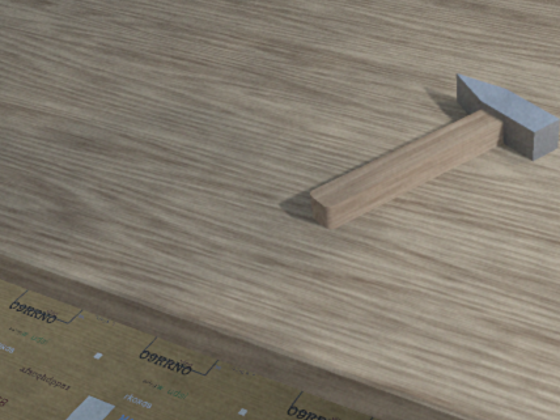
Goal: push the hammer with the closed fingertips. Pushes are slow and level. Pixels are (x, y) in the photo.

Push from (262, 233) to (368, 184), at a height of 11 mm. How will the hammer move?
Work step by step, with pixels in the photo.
In the photo, it goes mostly right.
The center of mass is at (499, 122).
The push's line passes through the center of mass.
Pushing right, through the center of mass, slides it with almost no turn.
Answer: It slides along with almost no turn.
